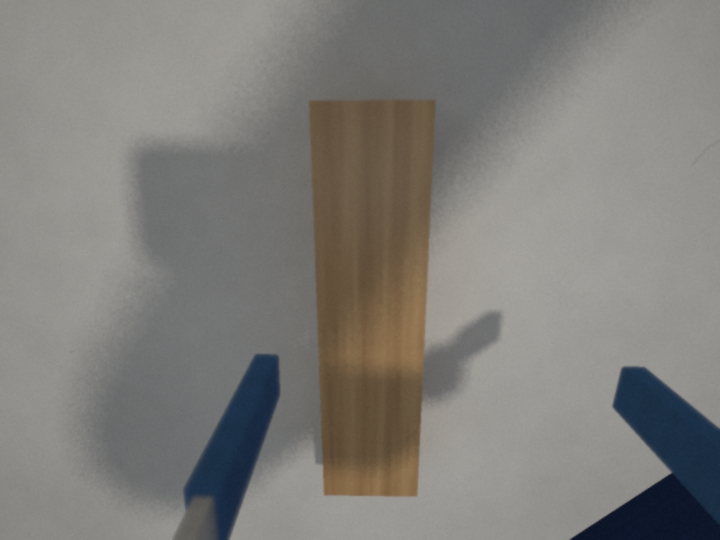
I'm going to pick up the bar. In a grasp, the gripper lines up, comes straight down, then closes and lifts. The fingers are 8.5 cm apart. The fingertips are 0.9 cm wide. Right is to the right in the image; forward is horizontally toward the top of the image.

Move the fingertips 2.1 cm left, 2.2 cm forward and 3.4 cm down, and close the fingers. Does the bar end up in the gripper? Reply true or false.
false

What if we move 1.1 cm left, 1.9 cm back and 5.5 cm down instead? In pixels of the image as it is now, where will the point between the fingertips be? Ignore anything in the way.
(391, 346)

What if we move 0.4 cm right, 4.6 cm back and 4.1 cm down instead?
(431, 427)

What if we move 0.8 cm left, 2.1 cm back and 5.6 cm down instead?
(399, 349)

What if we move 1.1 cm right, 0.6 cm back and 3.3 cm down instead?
(461, 343)

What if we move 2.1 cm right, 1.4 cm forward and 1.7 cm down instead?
(515, 306)
